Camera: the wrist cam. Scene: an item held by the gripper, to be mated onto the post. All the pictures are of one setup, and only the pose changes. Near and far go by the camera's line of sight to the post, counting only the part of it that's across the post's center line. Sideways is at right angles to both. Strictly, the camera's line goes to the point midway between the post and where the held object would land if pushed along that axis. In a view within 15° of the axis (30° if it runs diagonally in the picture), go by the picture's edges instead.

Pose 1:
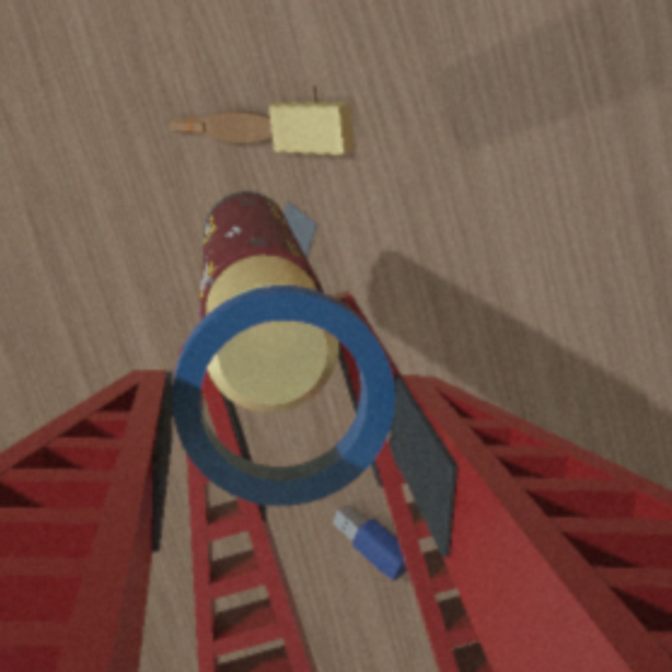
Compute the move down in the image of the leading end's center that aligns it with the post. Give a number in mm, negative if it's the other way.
0

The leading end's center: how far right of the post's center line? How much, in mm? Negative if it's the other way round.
0
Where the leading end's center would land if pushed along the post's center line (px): x=272, y=351
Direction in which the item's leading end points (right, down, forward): [0.00, -0.29, 0.96]

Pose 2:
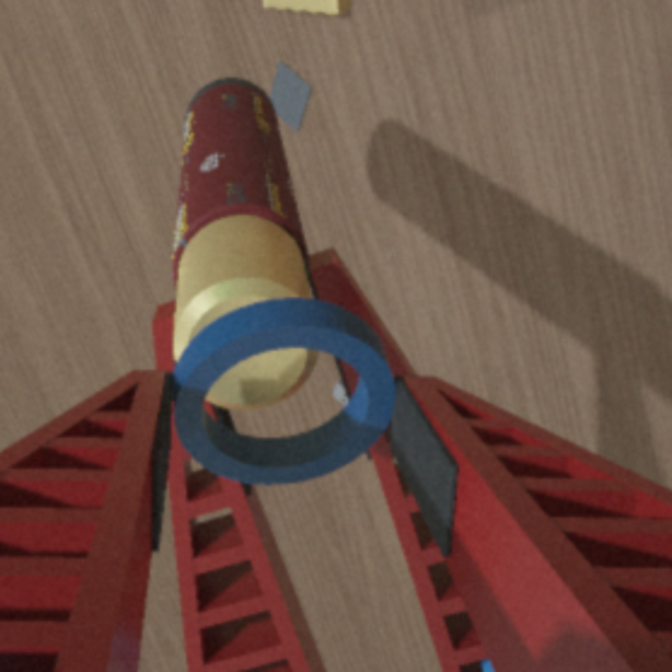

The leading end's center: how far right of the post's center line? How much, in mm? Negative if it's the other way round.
+4
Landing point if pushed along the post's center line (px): x=275, y=351
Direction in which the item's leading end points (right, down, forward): [-0.09, -0.70, 0.71]

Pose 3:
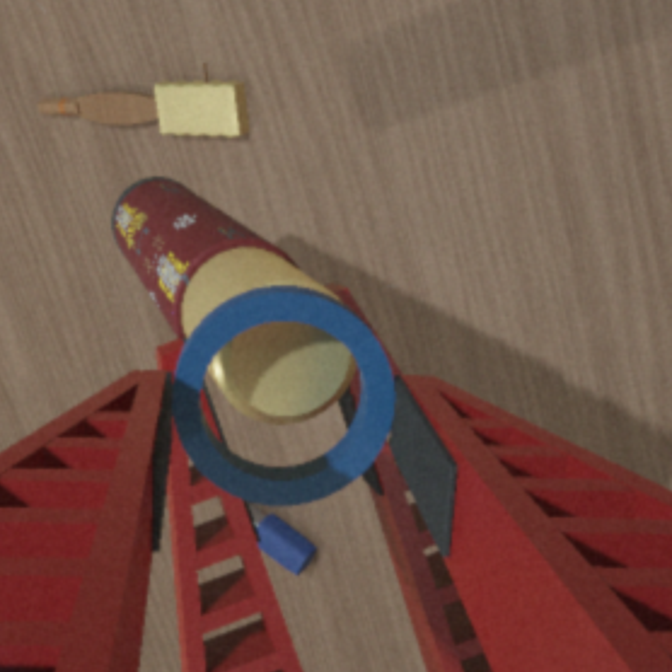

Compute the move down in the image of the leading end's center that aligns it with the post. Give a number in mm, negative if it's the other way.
-4

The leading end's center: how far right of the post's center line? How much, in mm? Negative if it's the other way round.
-2
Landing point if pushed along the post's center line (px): x=275, y=384
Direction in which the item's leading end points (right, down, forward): [0.00, -0.29, 0.96]

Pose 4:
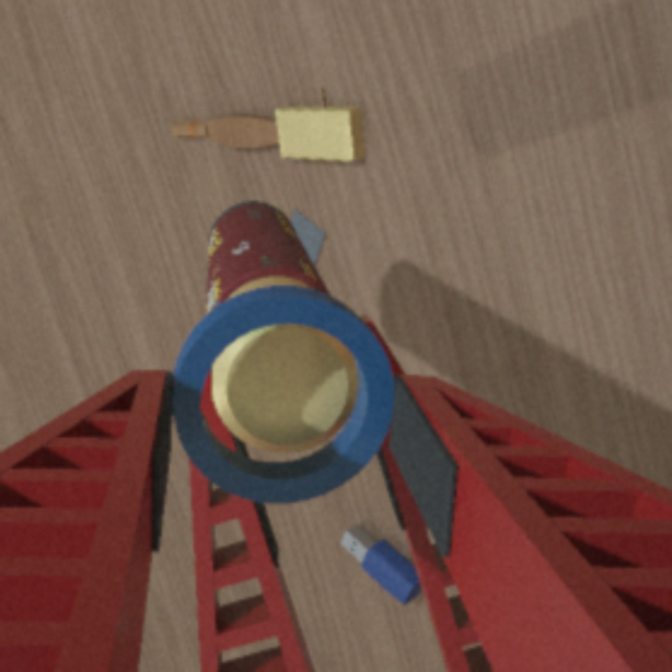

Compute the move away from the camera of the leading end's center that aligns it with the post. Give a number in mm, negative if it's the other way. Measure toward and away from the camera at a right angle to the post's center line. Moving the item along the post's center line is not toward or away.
+2

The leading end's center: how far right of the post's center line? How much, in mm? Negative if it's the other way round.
-1
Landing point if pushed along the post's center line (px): x=276, y=379
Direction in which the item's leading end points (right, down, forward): [-0.07, -0.37, 0.93]

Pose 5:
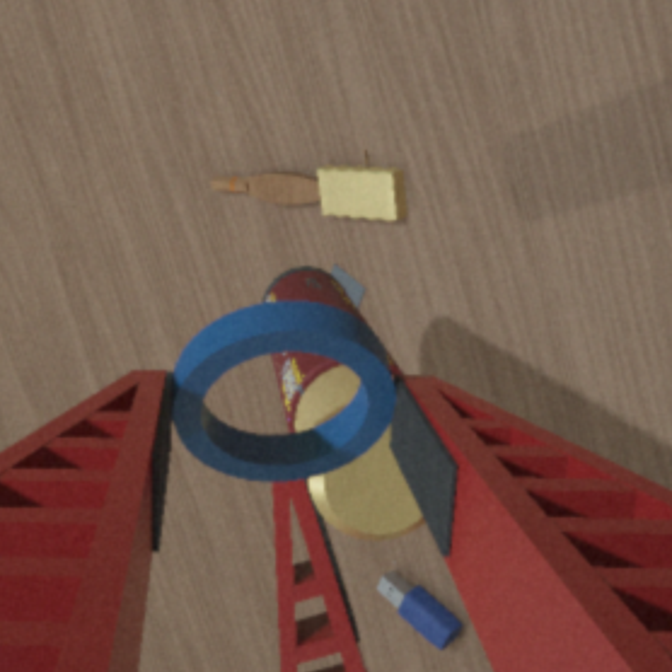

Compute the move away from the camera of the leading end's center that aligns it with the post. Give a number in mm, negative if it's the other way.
+23

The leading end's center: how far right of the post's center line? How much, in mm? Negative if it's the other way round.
-9
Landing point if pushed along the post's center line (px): x=276, y=364
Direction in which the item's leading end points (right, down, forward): [-0.05, -0.73, 0.68]

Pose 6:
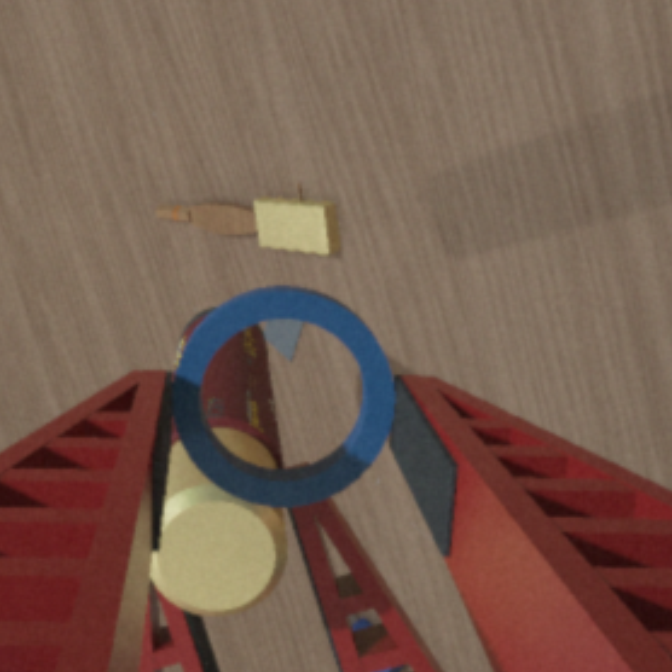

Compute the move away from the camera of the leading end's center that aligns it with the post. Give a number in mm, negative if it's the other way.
+26

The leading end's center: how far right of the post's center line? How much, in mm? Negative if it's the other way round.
+11
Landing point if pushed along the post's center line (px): x=281, y=388
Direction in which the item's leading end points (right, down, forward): [0.05, -0.23, 0.97]

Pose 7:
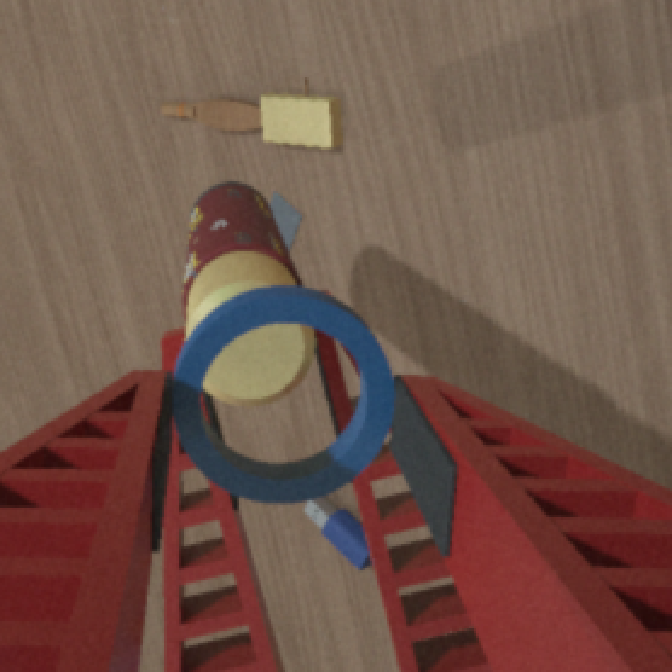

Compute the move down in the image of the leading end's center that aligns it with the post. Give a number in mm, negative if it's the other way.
+1

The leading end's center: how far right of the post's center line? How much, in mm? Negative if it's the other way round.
+3
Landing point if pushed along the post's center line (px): x=269, y=340
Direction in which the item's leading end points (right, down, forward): [-0.02, -0.35, 0.94]

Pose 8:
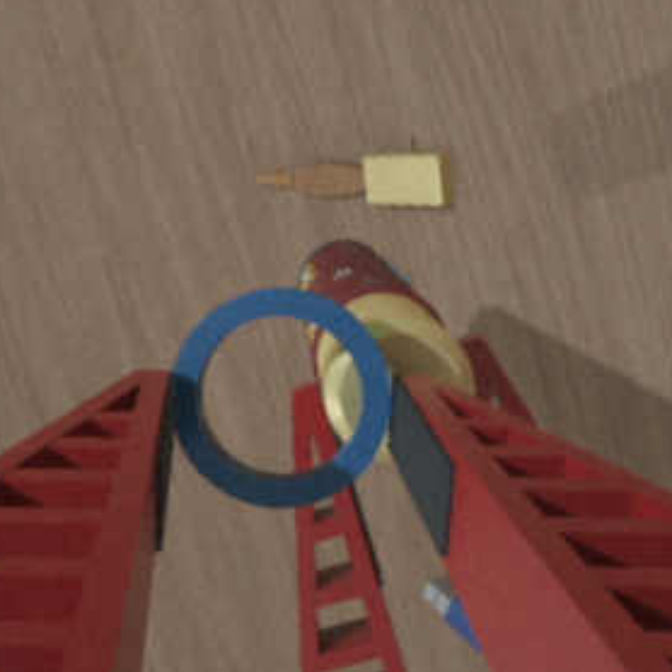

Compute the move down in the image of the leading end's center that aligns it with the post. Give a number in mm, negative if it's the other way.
+1

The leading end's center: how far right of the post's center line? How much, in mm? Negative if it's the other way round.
-17
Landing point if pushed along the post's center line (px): x=281, y=388
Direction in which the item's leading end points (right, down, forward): [0.14, -0.13, 0.98]
